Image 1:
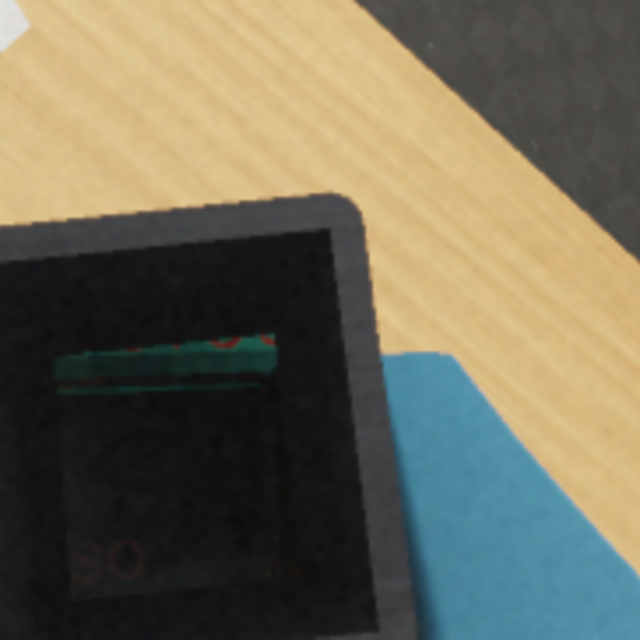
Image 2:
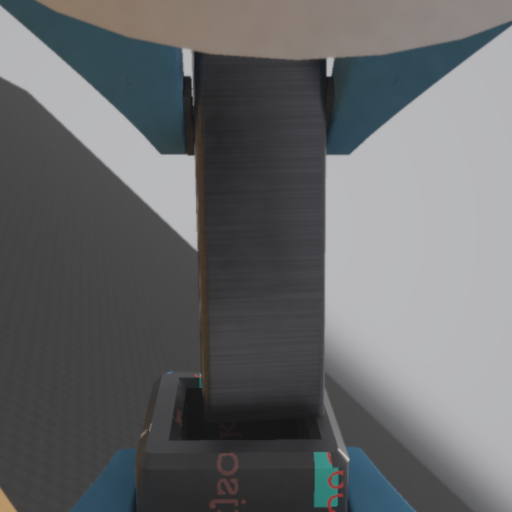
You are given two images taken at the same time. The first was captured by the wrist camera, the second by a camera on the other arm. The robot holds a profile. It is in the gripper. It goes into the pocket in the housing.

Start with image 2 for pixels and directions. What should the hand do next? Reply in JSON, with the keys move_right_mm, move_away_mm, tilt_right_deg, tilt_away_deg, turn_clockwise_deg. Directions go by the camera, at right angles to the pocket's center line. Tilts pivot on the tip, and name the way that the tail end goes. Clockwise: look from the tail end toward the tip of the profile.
{"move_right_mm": -2.7, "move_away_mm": -4.1, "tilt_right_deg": 1, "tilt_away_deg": 0, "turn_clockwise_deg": 4}
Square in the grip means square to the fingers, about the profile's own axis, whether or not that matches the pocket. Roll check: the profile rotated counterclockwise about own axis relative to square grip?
yes
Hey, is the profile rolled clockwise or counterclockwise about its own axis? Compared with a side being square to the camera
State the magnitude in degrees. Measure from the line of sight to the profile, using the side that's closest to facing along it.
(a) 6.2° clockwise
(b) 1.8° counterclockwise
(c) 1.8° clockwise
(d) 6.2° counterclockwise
d
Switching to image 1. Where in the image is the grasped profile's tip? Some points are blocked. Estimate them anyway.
(174, 464)
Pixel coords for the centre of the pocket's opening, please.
(138, 525)
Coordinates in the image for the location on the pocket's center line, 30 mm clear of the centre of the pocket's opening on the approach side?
(135, 530)
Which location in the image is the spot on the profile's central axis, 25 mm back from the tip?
(172, 459)
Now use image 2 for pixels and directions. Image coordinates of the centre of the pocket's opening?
(243, 405)
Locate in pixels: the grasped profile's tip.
(258, 393)
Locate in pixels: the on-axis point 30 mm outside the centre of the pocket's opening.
(243, 235)
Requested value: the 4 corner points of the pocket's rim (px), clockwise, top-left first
(186, 380), (297, 379), (311, 434), (178, 435)
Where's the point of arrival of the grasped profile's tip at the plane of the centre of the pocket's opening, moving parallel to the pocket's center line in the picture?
(258, 395)
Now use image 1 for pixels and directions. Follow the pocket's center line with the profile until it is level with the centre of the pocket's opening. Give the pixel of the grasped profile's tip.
(174, 464)
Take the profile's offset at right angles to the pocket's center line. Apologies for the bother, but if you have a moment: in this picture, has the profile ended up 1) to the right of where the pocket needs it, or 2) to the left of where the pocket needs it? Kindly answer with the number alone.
1
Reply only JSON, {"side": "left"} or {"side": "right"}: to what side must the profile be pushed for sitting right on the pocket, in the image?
{"side": "left"}
